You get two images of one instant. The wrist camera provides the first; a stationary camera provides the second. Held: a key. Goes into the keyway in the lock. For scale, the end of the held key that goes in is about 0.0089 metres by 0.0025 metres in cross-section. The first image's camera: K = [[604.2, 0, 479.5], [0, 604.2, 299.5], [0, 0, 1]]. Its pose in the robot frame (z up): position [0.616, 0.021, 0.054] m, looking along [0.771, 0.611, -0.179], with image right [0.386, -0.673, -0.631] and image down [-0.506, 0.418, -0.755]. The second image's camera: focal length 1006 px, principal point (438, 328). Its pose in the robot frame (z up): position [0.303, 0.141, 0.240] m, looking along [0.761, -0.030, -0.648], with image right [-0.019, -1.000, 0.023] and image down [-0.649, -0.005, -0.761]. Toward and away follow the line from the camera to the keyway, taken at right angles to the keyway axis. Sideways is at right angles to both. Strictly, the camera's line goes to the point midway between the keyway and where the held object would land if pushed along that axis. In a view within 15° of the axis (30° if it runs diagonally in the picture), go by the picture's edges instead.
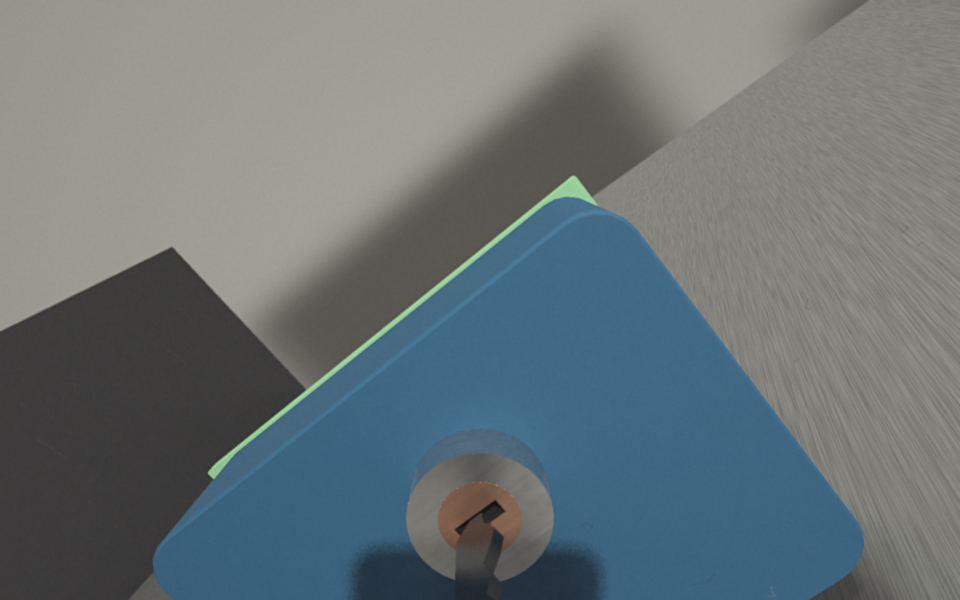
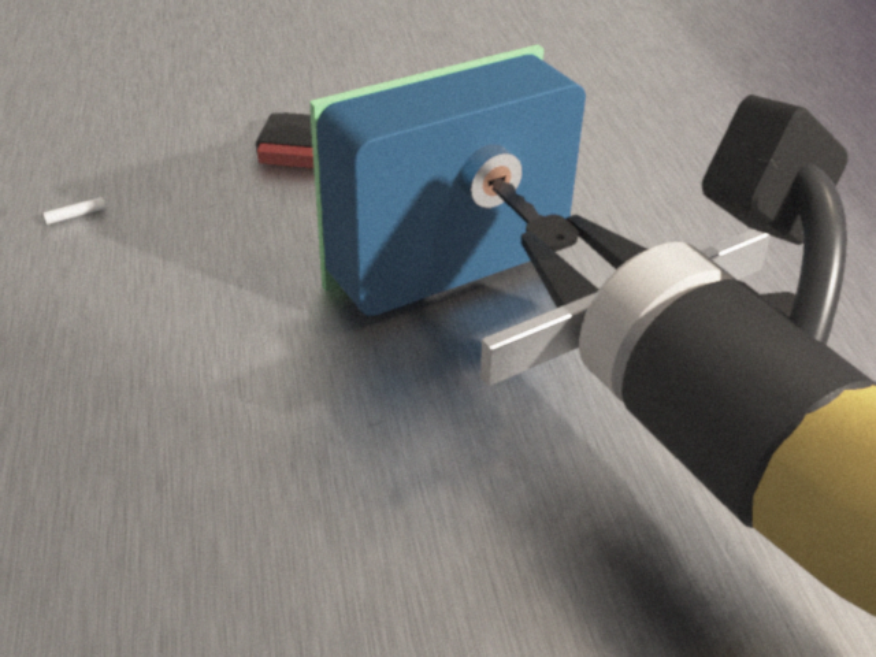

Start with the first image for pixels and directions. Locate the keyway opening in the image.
(479, 520)

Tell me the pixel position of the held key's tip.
(480, 521)

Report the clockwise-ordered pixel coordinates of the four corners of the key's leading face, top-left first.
(470, 521), (481, 512), (490, 521), (479, 530)

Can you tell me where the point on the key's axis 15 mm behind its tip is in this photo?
(482, 582)

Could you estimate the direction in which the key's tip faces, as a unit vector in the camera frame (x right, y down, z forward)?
[-0.01, -0.27, 0.96]

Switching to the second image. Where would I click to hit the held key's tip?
(497, 181)

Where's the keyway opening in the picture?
(497, 181)

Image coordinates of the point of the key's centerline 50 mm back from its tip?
(563, 244)

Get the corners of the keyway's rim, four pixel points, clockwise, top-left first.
(488, 180), (506, 175), (505, 181), (487, 186)

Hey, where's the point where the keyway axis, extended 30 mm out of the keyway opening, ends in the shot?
(536, 214)

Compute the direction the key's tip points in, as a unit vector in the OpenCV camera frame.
[-0.50, -0.60, 0.62]

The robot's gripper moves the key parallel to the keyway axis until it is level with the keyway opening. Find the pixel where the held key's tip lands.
(497, 181)

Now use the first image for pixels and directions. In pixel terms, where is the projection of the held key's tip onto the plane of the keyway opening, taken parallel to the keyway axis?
(480, 520)

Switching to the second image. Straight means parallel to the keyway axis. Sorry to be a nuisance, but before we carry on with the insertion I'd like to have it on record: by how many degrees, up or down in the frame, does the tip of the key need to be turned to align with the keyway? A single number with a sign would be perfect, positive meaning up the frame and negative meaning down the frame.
-2°

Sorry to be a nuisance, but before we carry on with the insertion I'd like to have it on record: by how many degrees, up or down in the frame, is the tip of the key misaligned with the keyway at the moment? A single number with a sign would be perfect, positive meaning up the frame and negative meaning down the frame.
+2°

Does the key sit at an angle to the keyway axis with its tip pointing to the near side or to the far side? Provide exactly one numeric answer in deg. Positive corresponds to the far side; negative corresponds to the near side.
-1

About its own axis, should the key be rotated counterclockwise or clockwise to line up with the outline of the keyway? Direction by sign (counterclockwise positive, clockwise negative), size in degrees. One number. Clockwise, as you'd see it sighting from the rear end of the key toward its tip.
-2

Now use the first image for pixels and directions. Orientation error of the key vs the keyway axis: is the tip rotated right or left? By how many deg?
left, 1°
